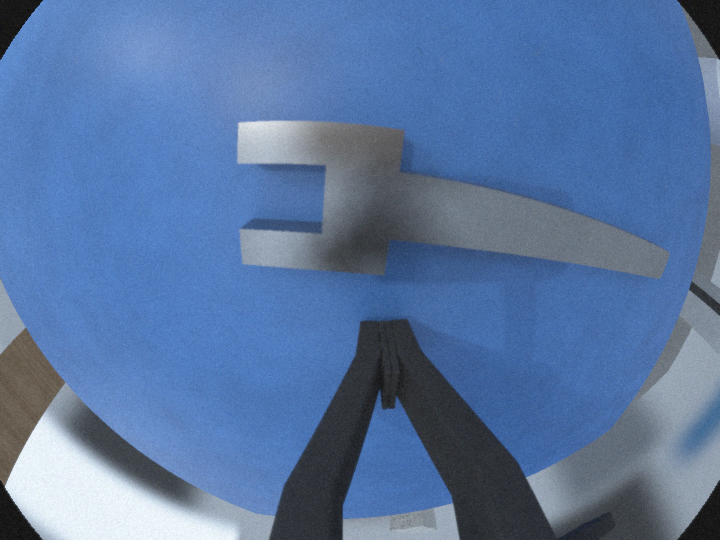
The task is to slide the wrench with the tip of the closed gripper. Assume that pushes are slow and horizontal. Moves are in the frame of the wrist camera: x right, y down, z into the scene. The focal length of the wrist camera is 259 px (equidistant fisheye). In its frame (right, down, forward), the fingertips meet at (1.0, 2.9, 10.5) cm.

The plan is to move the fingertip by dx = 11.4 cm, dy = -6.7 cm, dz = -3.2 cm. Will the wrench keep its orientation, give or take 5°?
No.
